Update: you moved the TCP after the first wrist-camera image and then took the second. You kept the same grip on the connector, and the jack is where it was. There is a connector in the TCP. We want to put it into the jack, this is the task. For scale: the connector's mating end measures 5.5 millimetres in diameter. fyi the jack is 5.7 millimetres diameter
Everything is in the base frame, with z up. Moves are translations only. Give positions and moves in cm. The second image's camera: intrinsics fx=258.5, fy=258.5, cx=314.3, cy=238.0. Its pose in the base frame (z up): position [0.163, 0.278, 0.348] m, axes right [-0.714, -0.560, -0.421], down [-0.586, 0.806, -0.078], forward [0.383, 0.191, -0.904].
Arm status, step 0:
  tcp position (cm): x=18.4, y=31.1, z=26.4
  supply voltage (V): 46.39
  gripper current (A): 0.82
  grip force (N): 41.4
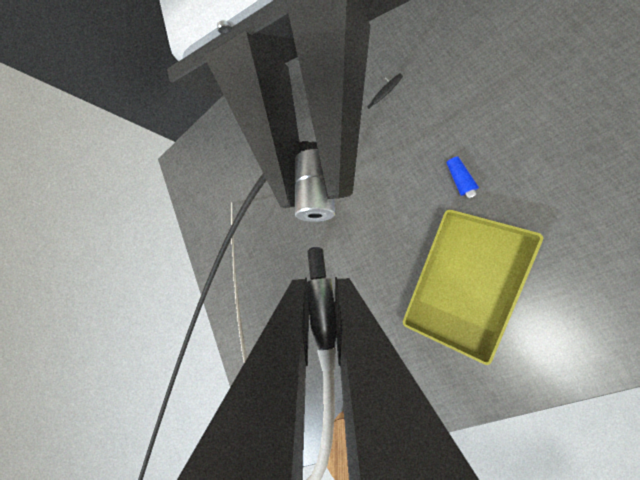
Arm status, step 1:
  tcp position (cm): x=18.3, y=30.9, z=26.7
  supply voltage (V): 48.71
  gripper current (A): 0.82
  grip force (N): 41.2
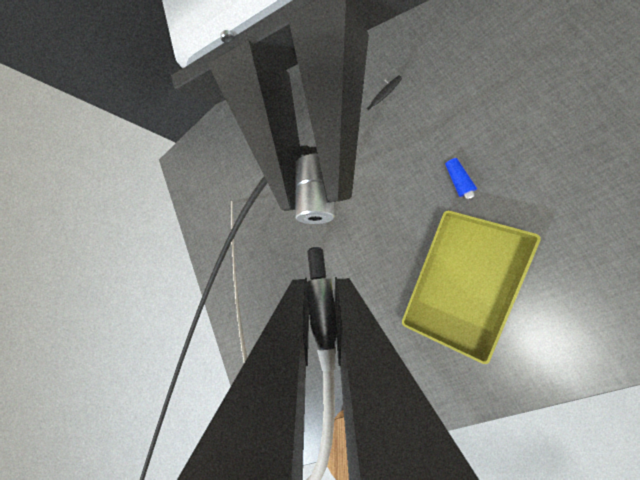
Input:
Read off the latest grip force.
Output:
41.2 N
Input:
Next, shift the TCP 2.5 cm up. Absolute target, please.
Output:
x=18.3, y=30.9, z=29.2
